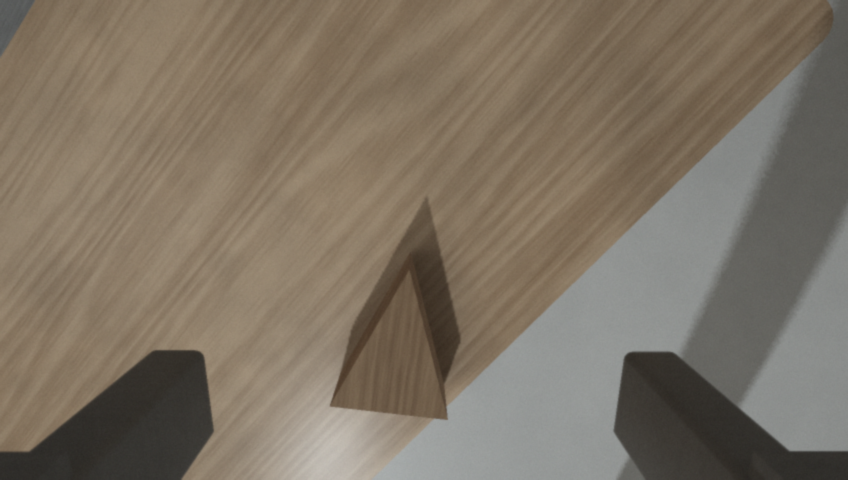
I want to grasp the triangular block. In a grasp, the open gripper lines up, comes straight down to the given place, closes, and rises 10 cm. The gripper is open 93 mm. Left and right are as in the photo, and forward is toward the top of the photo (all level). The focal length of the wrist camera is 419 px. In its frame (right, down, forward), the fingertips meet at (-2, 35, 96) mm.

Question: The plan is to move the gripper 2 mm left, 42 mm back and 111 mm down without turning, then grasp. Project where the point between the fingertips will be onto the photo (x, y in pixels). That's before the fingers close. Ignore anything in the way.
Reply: (413, 335)

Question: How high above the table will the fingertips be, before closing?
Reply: 16 mm

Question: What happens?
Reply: It's held firmly, and lifts cleanly.

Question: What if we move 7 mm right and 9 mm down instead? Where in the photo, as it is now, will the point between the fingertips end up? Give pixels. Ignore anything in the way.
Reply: (443, 370)
